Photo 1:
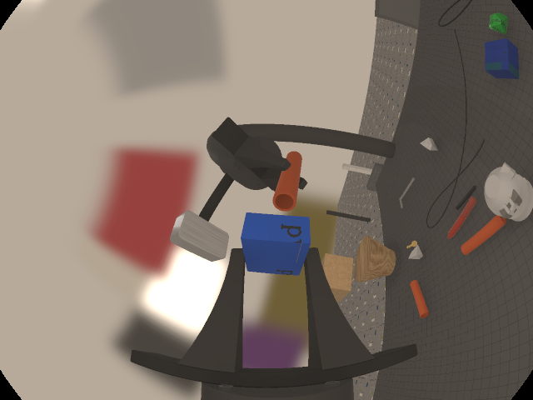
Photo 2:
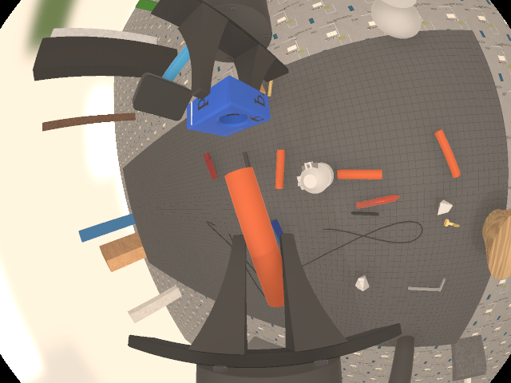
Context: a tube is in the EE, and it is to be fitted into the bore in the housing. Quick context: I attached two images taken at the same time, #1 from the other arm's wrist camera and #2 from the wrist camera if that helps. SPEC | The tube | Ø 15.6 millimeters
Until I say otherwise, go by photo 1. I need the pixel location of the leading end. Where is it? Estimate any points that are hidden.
(284, 201)

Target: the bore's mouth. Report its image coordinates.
(275, 239)

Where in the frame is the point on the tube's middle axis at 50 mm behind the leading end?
(291, 169)

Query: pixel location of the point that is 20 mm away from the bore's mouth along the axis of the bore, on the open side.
(277, 212)

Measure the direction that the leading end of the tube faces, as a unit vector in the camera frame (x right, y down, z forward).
[-0.21, 0.55, -0.81]

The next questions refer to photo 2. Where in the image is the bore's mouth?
(233, 120)

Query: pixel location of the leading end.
(238, 172)

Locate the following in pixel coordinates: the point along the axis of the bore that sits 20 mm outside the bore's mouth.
(236, 157)

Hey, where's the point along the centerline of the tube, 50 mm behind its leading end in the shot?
(267, 261)

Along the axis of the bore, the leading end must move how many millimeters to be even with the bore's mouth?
27.2 mm

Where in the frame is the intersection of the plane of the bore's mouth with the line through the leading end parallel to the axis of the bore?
(234, 124)

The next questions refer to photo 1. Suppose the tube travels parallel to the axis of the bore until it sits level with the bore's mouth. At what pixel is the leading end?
(282, 236)

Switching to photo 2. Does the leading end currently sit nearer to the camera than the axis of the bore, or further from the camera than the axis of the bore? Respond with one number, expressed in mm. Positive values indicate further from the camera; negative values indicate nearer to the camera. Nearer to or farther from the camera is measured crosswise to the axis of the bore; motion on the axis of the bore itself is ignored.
4.9

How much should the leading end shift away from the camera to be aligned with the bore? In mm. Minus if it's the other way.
-4.9

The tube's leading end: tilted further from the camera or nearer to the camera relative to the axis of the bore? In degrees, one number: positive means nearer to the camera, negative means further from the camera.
-3

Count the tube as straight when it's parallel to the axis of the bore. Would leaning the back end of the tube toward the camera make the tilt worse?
Yes

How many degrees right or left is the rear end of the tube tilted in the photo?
12° right.

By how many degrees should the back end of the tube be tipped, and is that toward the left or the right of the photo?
12°, toward the left.
